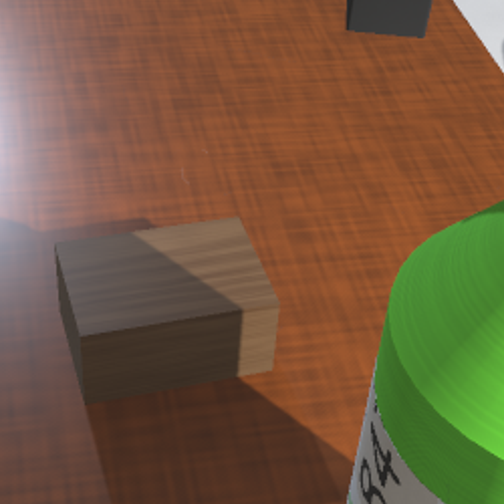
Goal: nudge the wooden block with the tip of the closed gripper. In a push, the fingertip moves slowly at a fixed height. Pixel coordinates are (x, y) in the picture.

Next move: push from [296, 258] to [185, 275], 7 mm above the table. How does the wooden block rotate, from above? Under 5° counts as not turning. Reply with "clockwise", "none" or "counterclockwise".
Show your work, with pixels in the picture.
In the picture, it goes mostly left.
The center of mass is at [164, 307]. Projected to the push's height, it's at [164, 322].
The push's line passes above the center of mass.
Pushing left, above the center of mass, turns it counterclockwise.
Answer: counterclockwise
